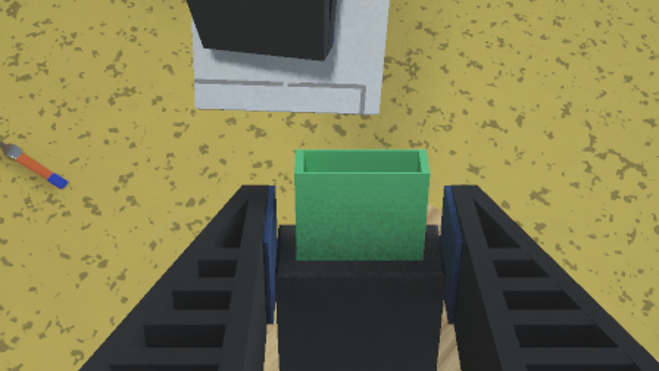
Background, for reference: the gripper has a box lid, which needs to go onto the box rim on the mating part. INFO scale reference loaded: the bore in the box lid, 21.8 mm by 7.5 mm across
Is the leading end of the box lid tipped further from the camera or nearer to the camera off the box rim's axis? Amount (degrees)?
Nearer, 2 degrees
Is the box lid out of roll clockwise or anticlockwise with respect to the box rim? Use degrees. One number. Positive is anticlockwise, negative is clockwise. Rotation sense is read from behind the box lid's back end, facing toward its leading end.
+1
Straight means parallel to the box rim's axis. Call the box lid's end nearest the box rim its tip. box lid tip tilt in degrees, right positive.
-3
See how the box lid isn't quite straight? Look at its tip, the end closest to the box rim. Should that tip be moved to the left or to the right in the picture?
Right
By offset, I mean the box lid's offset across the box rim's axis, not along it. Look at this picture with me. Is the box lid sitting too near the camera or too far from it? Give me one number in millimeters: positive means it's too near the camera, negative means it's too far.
-0.9 mm
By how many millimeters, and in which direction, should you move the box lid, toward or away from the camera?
0.9 mm toward the camera
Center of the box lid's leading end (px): (288, 93)
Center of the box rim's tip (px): (361, 161)
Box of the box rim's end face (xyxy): [294, 149, 430, 173]
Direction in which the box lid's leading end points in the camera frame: [-0.05, 0.83, 0.55]
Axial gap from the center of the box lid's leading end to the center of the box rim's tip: 11.9 mm
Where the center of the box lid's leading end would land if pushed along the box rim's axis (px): (290, 158)
